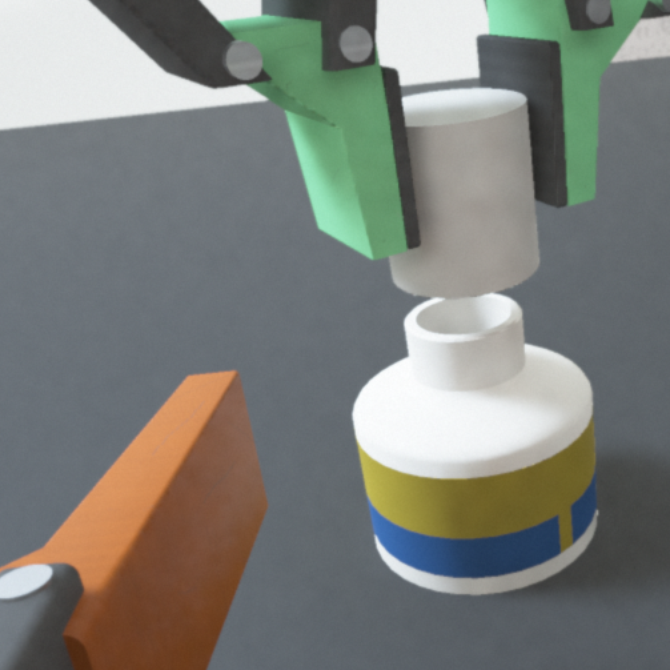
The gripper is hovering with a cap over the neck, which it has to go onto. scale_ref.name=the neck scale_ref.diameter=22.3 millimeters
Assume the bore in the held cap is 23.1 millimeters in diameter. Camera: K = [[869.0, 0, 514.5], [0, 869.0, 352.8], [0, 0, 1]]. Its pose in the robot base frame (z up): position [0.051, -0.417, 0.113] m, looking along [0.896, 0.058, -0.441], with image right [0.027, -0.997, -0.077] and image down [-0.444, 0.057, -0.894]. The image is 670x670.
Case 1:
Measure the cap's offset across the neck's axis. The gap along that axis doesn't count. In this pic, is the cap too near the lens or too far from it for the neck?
Too near

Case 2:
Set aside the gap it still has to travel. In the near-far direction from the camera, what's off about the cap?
It's too near the camera.

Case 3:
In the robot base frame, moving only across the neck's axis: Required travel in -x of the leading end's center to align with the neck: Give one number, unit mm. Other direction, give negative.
-7.8

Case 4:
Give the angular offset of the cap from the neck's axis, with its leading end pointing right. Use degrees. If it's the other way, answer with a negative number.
0.7

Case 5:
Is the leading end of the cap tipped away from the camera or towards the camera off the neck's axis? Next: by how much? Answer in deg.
Away, 1.6 degrees

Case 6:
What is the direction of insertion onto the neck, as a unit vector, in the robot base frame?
[0.00, 0.00, -1.00]

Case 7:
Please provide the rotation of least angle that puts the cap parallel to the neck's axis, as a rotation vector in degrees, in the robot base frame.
[0, 2, 0]

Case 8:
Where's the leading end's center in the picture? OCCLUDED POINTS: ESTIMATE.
(466, 268)

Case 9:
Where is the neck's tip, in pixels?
(463, 314)

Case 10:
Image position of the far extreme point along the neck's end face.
(461, 293)

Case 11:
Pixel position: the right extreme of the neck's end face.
(518, 308)

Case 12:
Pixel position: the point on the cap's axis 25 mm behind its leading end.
(448, 126)

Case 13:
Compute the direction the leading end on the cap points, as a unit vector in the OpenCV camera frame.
[0.09, 0.88, 0.47]

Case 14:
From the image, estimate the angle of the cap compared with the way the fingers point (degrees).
1.5 degrees

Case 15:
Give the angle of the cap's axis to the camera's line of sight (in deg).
68.1 degrees

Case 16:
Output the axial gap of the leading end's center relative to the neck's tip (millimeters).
12.1 mm

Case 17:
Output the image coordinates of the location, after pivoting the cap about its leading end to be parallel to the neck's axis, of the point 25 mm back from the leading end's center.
(450, 125)

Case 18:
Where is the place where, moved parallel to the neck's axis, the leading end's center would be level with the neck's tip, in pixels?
(472, 331)

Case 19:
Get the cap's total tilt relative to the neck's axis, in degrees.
1.7 degrees
